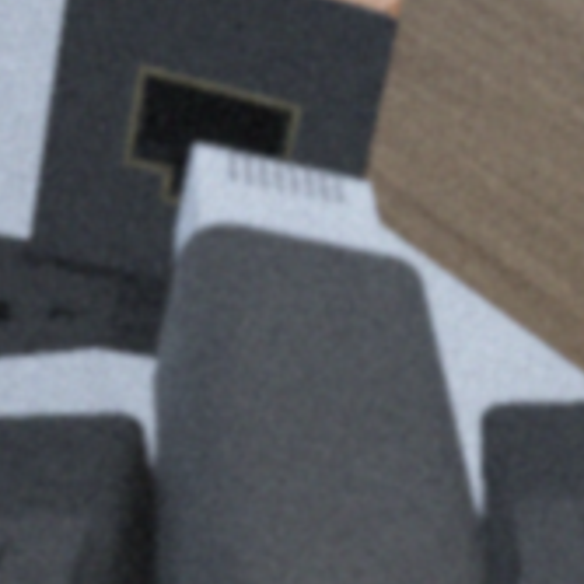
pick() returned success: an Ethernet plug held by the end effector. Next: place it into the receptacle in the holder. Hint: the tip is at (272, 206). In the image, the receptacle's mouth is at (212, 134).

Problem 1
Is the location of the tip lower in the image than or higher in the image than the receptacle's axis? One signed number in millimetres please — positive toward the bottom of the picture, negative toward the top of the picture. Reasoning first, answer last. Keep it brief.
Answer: Tip at (272, 206), receptacle at (212, 134)
Gap along the axis ≈ 25.6 mm
Pushed straight in, it lands at (266, 157)
Its miss has a component of 23.9 px toward the bottom of the picture
Scale that way ≈ 12.78 px/mm
Offset = 23.9 / 12.78 = 1.9 mm
Answer: 1.9
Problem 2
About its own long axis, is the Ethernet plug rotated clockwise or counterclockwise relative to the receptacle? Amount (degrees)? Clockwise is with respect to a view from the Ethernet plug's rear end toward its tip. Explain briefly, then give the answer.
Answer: Across its tip, its midline runs from (185, 187) to (356, 224)
Matched to the receptacle, that would run from (185, 188) to (357, 223)
So it's rolled about 1° clockwise
Answer: 1° clockwise
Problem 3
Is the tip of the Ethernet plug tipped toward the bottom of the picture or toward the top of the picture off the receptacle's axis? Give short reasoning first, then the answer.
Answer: Tip at (272, 206)
30 mm back along its center line: (307, 488)
If it were straight, that would be at (284, 300)
The difference has a component of 199.0 px toward the bottom of the picture
At about 18.7 px/mm, that's 199.0 / 18.7 = 10.6 mm
Its rear end leans asin(10.6 / 30) = 21° that way, so its tip points toward the top of the picture
Answer: up
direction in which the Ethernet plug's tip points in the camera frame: [-0.20, -0.68, 0.70]
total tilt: 21°
